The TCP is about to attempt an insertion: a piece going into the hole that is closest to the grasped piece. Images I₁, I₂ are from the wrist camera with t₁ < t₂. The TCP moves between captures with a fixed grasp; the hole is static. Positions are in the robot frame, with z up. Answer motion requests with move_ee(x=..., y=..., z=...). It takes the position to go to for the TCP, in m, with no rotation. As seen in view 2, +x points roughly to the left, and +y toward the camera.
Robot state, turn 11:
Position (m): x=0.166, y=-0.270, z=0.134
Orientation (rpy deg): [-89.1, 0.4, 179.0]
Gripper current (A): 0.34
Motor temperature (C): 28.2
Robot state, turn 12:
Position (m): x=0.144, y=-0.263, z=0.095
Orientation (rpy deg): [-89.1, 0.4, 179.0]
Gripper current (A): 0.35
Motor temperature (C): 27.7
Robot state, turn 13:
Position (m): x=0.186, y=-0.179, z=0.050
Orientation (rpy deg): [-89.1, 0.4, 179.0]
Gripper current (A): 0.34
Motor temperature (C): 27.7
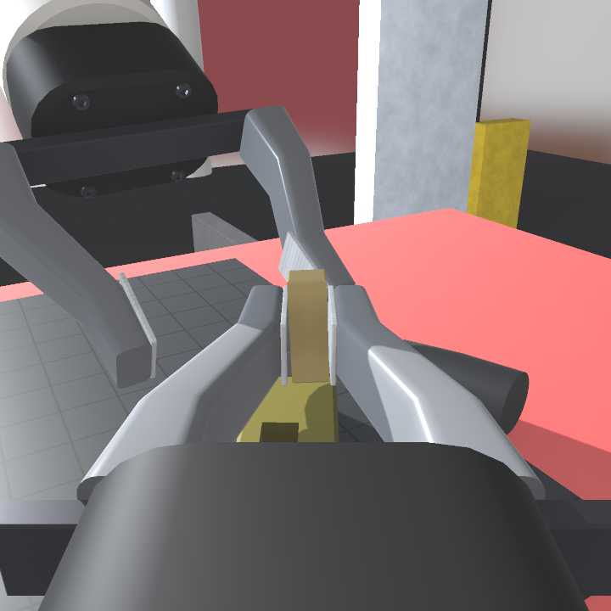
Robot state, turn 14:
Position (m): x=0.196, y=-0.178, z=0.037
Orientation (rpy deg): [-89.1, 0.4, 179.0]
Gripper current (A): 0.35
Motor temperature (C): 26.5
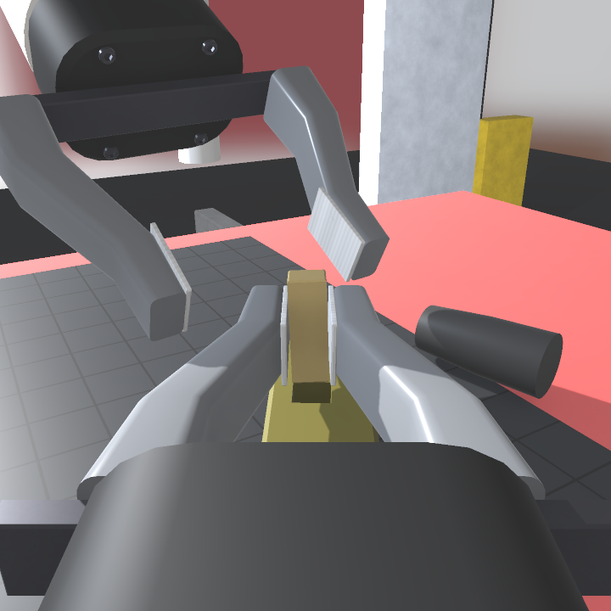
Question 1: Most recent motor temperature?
26.5 C
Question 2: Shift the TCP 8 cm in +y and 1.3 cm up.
move_ee(x=0.196, y=-0.098, z=0.050)
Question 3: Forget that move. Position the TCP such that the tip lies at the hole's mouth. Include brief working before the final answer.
Now at x=0.196, y=-0.178, z=0.037
Move by x=0.000, y=0.000, z=-0.006
x: 0.196 + 0.000 = 0.196
y: -0.178 + 0.000 = -0.178
z: 0.037 - 0.006 = 0.031
Final answer: move_ee(x=0.196, y=-0.178, z=0.031)
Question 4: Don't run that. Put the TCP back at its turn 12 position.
move_ee(x=0.144, y=-0.263, z=0.095)
